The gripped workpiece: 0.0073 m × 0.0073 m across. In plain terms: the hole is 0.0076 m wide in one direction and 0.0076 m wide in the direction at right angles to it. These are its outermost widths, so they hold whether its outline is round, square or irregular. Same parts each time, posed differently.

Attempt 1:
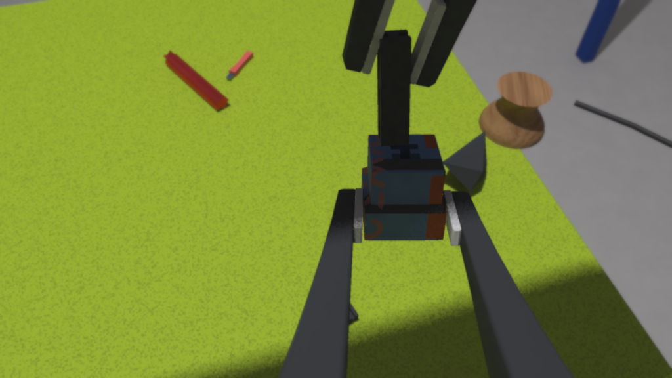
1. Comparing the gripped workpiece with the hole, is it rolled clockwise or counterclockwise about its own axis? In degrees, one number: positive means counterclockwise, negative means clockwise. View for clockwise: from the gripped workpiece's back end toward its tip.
3
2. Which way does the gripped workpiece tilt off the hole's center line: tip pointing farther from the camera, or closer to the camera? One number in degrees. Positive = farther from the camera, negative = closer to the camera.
-3
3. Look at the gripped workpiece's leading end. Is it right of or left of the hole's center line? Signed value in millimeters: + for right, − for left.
-3.4
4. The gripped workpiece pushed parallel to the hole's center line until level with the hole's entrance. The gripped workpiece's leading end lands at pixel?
x=392, y=153
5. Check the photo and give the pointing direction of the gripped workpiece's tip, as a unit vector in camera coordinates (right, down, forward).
[0.05, 0.84, 0.54]

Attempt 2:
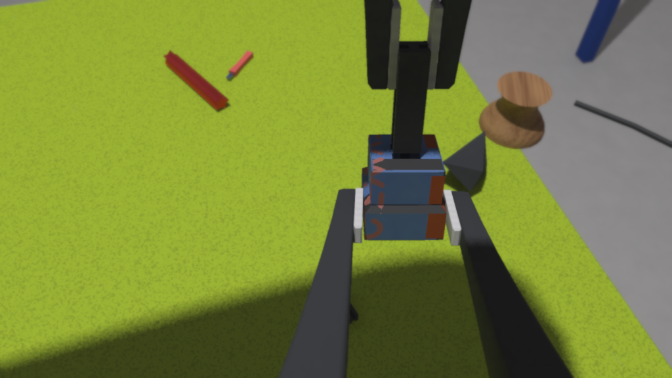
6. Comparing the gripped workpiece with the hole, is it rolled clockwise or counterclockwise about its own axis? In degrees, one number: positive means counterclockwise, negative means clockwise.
0
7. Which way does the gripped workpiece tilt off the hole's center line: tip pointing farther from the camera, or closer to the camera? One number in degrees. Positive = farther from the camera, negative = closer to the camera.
0
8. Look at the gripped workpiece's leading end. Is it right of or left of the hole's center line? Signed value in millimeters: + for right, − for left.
0.0
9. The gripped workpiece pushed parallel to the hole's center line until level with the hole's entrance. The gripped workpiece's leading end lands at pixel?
x=405, y=151
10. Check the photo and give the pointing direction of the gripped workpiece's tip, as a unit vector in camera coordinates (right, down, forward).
[0.01, 0.81, 0.59]

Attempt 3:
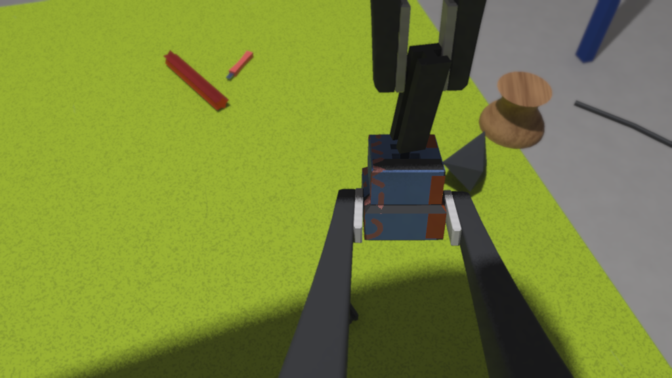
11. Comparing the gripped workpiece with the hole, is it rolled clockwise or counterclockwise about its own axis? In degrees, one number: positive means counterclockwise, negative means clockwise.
17
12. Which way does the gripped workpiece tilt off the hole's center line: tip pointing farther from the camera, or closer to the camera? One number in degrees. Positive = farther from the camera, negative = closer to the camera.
13
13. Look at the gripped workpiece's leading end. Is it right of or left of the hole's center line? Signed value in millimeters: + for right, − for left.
0.3
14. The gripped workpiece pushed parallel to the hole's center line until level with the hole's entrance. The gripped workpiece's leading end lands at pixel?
x=406, y=155
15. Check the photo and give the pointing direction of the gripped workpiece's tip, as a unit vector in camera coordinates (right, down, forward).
[-0.09, 0.64, 0.76]

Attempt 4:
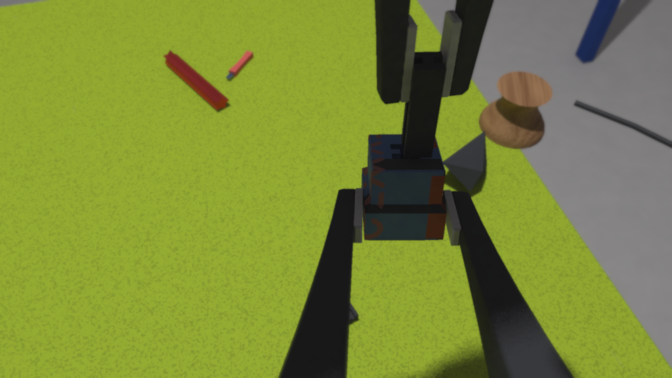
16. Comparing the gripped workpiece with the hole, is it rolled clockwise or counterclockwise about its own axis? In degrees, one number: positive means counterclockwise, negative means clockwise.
2
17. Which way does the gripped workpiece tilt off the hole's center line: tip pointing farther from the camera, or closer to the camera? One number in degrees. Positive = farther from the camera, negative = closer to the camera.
11
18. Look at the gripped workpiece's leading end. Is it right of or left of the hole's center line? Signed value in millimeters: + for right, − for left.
2.9
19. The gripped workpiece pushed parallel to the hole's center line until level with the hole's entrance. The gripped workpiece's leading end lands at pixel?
x=415, y=151
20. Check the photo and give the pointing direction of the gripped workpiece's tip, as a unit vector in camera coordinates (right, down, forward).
[0.01, 0.68, 0.73]

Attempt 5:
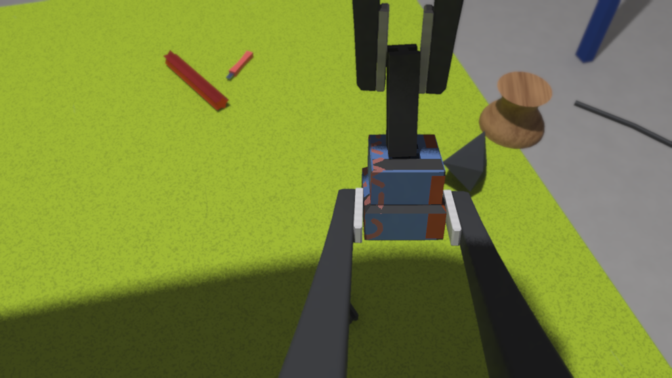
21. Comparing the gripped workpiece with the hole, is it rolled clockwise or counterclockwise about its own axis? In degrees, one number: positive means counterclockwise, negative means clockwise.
1
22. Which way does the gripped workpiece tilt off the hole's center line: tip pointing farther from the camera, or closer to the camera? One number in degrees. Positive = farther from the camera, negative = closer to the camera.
-2
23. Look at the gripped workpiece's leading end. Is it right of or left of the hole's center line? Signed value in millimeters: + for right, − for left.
-1.2
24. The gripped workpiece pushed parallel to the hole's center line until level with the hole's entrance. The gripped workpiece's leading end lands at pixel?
x=400, y=152
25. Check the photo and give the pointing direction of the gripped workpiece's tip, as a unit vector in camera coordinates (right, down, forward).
[0.05, 0.83, 0.56]

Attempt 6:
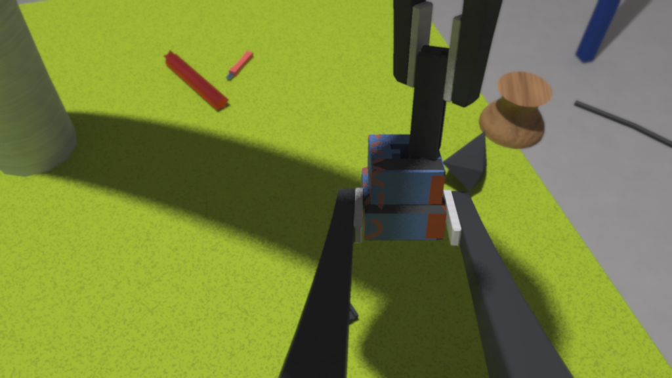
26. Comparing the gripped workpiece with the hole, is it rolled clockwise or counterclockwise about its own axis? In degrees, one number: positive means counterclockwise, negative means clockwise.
-20
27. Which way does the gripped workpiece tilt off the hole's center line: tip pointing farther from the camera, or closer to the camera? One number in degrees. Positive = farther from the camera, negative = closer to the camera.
0
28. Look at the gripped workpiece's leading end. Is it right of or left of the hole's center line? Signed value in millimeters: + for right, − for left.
5.2
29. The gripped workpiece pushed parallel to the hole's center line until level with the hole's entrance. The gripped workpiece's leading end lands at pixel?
x=424, y=151
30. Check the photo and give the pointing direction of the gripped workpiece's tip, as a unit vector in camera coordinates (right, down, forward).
[0.01, 0.81, 0.59]

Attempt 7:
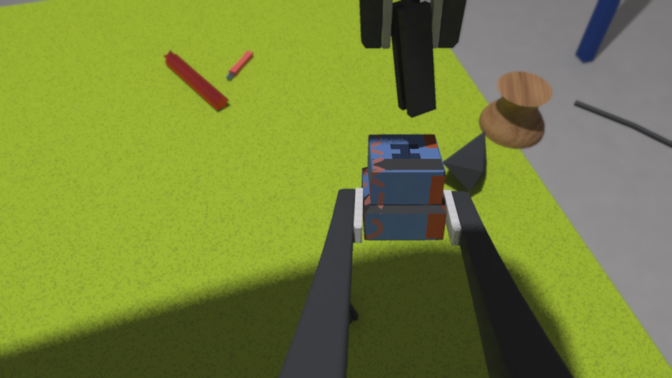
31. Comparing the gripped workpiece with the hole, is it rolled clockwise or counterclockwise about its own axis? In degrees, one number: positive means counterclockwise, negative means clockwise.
23
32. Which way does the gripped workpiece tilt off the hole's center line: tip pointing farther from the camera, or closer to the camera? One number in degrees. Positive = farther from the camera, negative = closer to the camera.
2
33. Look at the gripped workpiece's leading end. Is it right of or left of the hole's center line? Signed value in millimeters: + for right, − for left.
2.1
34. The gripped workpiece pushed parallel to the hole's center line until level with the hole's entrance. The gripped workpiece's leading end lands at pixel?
x=413, y=144
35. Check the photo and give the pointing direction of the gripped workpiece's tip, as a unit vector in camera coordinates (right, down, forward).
[0.16, 0.79, 0.59]

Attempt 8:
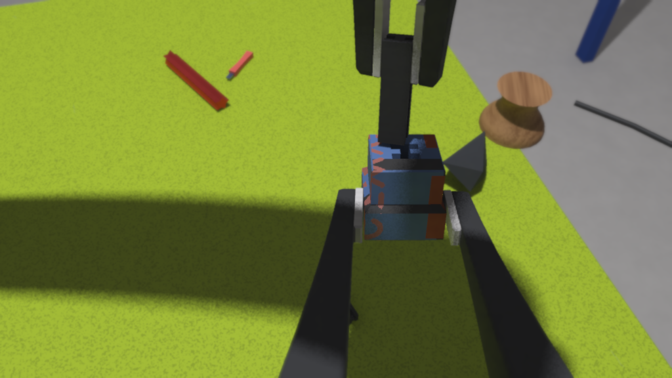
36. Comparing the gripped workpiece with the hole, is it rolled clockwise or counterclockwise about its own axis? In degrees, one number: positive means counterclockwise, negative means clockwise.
-16
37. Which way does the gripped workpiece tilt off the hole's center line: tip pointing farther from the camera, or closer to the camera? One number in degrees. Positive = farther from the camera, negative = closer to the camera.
-4
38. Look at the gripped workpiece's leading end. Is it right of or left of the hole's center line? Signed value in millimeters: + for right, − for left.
-3.5
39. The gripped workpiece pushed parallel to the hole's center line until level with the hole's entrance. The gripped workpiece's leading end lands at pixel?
x=393, y=141
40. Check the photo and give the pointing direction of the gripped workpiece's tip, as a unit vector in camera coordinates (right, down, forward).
[0.00, 0.85, 0.52]
